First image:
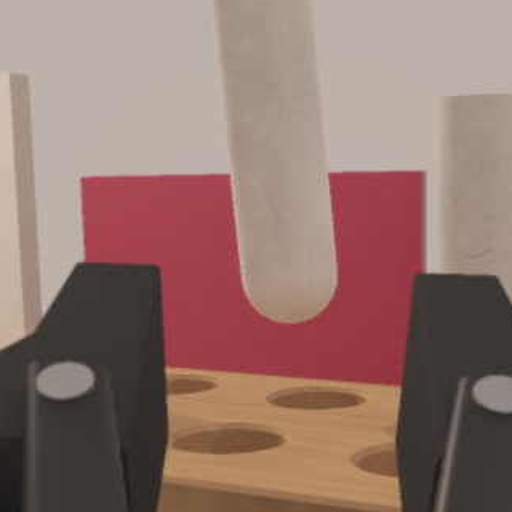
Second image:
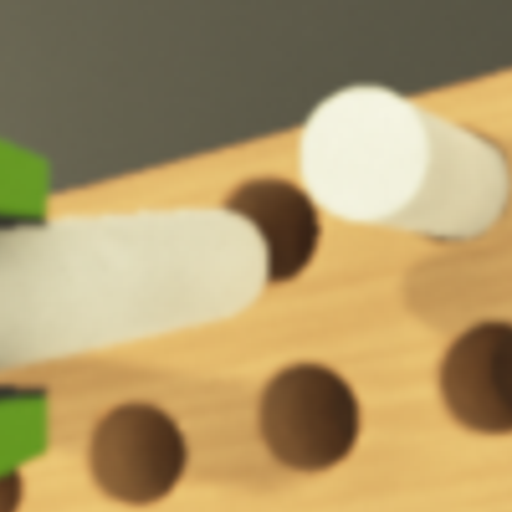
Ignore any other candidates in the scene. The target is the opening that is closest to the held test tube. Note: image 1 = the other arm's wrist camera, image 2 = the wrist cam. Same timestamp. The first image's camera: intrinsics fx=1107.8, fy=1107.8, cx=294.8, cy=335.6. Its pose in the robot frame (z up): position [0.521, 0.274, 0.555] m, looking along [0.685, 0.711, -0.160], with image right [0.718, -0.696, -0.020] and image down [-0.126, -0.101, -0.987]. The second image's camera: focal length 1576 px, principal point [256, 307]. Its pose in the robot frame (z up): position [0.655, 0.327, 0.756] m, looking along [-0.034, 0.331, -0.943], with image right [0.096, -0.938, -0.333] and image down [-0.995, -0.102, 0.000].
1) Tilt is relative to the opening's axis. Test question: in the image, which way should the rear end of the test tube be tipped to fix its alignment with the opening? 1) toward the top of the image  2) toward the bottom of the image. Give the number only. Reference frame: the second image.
1
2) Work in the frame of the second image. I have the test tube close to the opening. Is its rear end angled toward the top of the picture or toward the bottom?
Bottom
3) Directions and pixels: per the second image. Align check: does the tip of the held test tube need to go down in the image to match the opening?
No
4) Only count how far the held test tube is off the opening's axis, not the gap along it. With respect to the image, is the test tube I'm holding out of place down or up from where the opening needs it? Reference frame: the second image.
down
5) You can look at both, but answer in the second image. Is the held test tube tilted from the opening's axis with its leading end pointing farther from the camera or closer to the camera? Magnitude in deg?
1° closer
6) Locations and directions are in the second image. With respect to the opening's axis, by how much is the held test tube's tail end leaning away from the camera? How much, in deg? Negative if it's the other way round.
1
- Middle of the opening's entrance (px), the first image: [318, 397]
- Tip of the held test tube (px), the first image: [294, 321]
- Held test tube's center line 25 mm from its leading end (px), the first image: [279, 178]
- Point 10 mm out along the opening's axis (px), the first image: [317, 342]
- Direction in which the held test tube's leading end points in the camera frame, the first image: [0.10, 0.97, 0.20]
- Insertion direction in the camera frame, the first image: [0.02, 0.99, 0.16]
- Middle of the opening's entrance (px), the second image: [268, 231]
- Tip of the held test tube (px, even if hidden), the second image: [232, 260]
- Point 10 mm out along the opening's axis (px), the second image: [247, 228]
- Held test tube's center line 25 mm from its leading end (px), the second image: [165, 271]
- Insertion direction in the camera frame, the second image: [0.33, 0.00, 0.94]
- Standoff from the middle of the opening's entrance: 14.4 mm
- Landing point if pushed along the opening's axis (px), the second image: [263, 263]
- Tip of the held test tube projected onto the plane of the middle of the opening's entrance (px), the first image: [295, 401]
